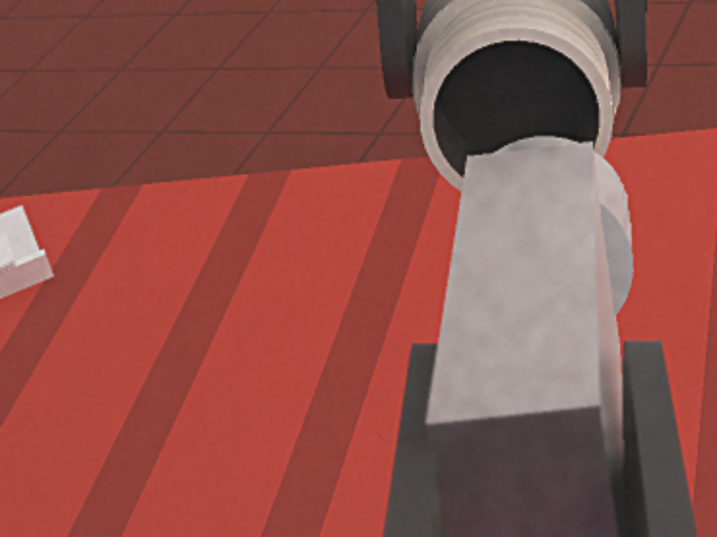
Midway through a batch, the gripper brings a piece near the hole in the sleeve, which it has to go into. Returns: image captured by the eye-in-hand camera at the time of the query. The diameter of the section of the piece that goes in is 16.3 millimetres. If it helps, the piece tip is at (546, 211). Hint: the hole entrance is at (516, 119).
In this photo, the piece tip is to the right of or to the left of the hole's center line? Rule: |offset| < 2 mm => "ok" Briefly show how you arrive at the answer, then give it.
Tip at (546, 211), hole at (516, 119)
Gap along the axis ≈ 8.1 mm
Pushed straight in, it lands at (545, 177)
Its miss has a component of 27.8 px to the right
Scale that way ≈ 9.81 px/mm
Offset = 27.8 / 9.81 = 2.8 mm
Answer: Right

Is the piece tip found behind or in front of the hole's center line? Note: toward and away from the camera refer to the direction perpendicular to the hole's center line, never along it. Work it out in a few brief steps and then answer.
Tip at (546, 211), hole at (516, 119)
Gap along the axis ≈ 8.1 mm
Pushed straight in, it lands at (545, 177)
Its miss has a component of 58.9 px away from the viewer
Scale that way ≈ 9.11 px/mm
Offset = 58.9 / 9.11 = 6.5 mm
Answer: Behind

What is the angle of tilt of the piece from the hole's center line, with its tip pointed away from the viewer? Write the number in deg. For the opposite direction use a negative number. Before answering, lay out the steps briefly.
If it were straight, the piece would be seen about 25° from end-on
It's seen about 23° from end-on
Its tail end leans 25 - 23 = 2° toward the viewer, so its tip points away from the viewer
Answer: 2

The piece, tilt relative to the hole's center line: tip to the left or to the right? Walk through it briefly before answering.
Tip at (546, 211)
50 mm back along its center line: (535, 490)
If it were straight, that would be at (555, 510)
The difference has a component of 19.8 px to the left
At about 13.99 px/mm, that's 19.8 / 13.99 = 1.4 mm
Its tail end leans asin(1.4 / 50) = 2° that way, so its tip points to the right
Answer: Right
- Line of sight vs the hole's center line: 22 degrees
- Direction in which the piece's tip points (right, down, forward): [0.03, -0.24, 0.97]
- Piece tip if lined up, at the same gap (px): (516, 150)
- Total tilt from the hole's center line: 2 degrees
